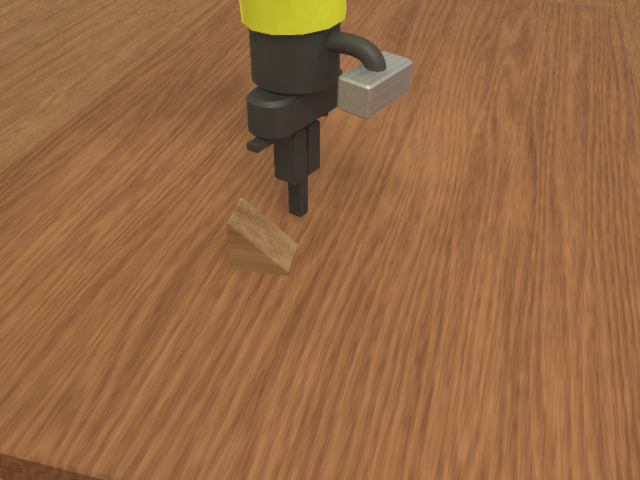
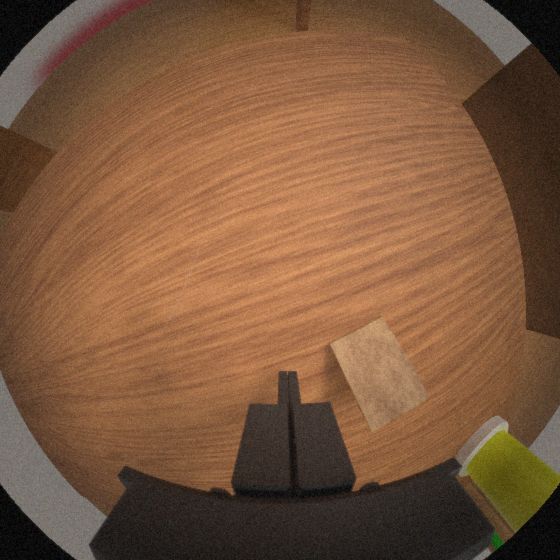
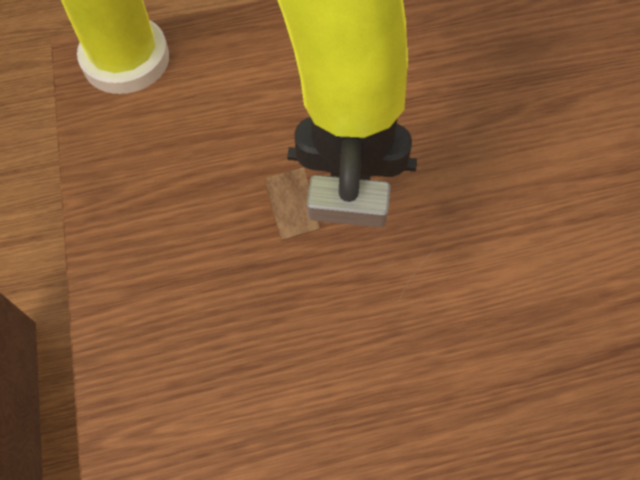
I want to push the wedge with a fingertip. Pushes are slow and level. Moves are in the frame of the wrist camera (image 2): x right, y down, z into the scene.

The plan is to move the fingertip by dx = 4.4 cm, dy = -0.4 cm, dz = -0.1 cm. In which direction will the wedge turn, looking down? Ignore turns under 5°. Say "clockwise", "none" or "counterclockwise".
clockwise
